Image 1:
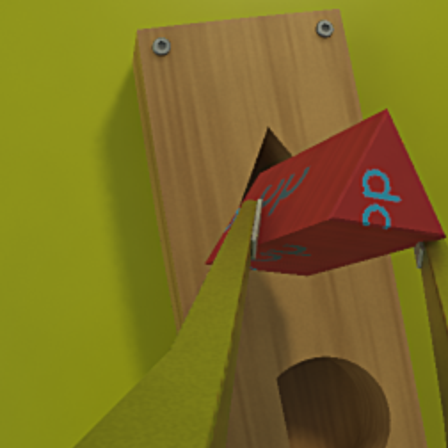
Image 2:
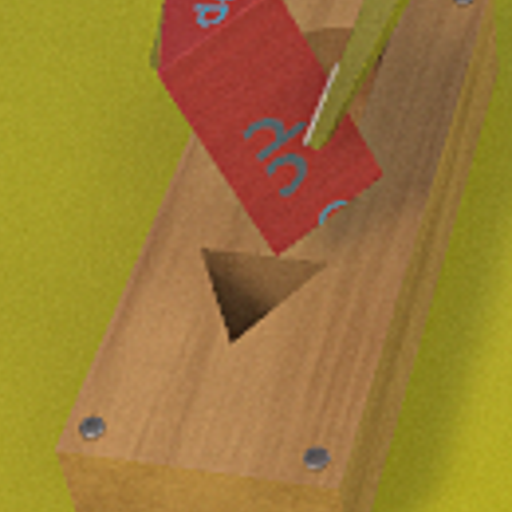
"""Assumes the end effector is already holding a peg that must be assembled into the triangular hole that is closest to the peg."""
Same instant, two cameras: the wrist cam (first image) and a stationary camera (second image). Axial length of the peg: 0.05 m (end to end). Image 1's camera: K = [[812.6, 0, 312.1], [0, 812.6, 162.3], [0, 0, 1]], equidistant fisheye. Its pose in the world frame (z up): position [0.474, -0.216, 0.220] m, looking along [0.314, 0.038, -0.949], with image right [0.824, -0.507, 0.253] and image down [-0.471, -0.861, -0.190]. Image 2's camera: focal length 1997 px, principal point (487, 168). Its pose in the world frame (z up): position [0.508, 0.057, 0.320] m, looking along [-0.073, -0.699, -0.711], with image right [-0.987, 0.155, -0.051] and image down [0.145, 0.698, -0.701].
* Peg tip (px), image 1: (257, 238)
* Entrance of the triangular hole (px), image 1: (279, 186)
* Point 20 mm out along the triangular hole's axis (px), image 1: (298, 172)
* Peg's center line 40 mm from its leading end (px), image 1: (358, 199)
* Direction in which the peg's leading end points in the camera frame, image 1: [-0.53, 0.26, 0.81]
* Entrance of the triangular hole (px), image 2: (253, 284)
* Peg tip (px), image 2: (313, 200)
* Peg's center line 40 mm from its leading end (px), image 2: (223, 54)
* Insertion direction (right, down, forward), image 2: [0.05, 0.70, 0.71]
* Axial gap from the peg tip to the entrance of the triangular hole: 12.8 mm
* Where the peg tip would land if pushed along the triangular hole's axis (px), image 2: (320, 244)
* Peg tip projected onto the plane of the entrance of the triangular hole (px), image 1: (247, 243)
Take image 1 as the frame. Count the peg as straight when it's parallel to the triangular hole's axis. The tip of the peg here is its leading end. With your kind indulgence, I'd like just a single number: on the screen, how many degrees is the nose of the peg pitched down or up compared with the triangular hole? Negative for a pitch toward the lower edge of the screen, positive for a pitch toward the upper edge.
-5.2°
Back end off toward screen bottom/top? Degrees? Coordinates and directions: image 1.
Toward screen top, 5.2°
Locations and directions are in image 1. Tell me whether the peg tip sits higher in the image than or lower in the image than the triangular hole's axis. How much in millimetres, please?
Lower, 14.2 mm
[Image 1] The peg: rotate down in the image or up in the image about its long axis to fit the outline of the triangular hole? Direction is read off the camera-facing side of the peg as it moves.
Down
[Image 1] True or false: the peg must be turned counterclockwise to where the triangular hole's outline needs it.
True
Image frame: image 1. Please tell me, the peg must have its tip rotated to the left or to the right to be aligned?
To the right.
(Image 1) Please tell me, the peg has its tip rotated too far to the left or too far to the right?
Too far to the left.
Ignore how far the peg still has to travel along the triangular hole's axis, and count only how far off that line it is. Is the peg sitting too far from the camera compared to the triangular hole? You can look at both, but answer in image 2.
Yes
